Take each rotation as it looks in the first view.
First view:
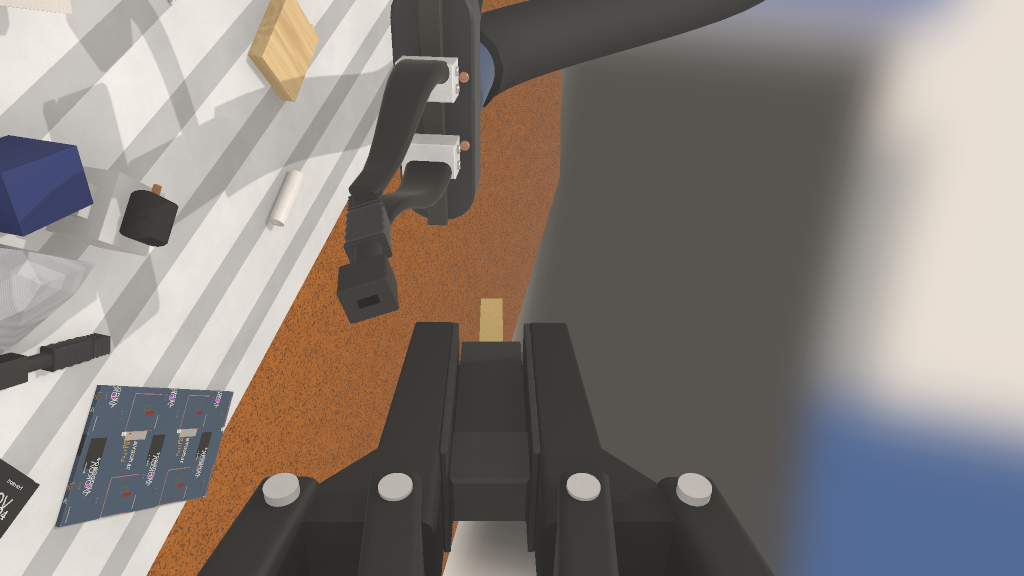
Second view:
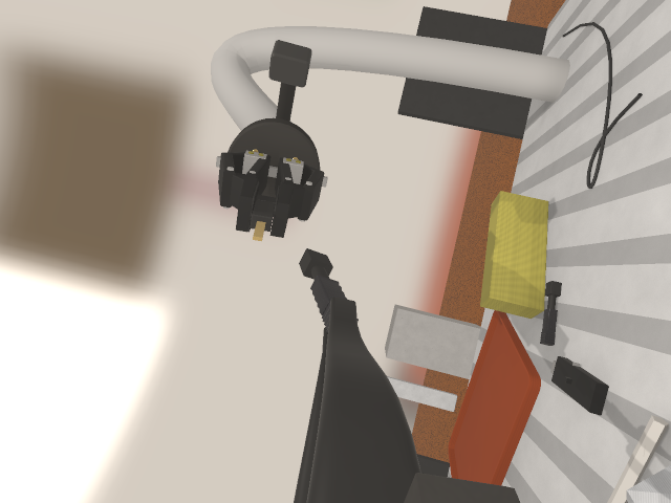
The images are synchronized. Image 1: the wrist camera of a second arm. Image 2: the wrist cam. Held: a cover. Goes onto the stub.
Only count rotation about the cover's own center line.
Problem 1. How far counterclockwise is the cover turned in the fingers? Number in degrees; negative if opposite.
15

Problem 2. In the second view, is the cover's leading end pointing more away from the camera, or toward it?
away
